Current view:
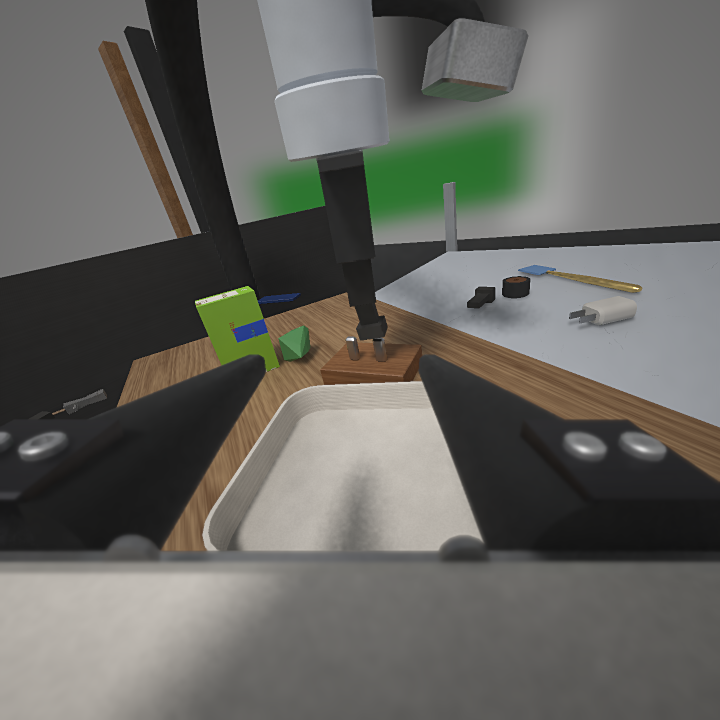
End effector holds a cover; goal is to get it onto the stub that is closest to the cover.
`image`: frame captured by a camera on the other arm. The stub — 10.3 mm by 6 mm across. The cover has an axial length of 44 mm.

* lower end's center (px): [374, 333]
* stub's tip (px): [378, 338]
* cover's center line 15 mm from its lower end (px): [368, 317]
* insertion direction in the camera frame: [0.17, 0.87, 0.46]
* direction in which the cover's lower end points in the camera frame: [0.30, 0.81, 0.50]
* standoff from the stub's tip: 4.3 mm
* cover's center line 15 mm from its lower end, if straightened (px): [371, 316]
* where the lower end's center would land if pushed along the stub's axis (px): [374, 338]

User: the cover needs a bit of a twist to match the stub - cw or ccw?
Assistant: cw

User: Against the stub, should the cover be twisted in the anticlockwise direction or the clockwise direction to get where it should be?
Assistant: clockwise

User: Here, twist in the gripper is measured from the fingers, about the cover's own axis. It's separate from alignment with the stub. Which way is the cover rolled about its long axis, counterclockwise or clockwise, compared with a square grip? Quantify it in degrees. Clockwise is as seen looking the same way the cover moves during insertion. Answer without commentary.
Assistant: 17° clockwise

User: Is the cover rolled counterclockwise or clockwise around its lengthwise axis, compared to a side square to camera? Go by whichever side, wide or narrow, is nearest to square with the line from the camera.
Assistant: clockwise
